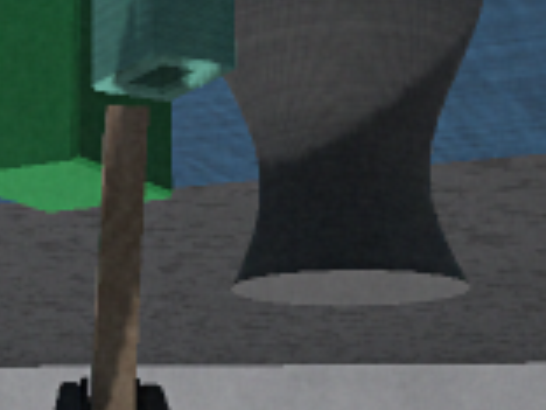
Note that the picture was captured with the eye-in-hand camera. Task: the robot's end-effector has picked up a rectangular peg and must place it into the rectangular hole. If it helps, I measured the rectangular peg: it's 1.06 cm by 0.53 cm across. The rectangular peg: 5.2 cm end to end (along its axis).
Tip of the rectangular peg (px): (126, 110)
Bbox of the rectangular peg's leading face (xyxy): [105, 105, 148, 115]
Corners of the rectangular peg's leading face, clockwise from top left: (108, 105), (148, 107), (143, 115), (105, 113)
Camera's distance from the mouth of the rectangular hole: 19.9 cm
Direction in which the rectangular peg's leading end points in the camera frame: [0.06, -0.98, 0.17]
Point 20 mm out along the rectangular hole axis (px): (162, 224)
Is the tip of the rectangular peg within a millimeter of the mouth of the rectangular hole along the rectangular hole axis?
No
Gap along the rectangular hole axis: 5.4 mm
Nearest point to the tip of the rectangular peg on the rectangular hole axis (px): (162, 117)
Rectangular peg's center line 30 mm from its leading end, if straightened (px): (125, 337)
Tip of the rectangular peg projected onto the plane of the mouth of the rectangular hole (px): (126, 72)
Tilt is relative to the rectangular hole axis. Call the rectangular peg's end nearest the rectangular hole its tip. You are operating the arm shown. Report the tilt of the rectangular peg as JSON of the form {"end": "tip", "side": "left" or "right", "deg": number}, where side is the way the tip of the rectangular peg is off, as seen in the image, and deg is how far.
{"end": "tip", "side": "right", "deg": 3}
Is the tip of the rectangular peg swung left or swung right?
It's swung right.
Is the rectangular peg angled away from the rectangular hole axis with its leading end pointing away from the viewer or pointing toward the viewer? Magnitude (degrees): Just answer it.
Toward, 9°
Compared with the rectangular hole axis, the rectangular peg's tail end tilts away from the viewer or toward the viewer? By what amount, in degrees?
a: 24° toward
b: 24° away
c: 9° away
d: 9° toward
c
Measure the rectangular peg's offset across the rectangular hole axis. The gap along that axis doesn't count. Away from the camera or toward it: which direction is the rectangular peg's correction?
Away from the camera.
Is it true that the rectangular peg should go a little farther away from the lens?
Yes
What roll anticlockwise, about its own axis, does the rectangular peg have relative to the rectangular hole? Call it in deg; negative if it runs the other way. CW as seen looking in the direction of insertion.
25
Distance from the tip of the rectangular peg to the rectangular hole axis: 6.1 mm
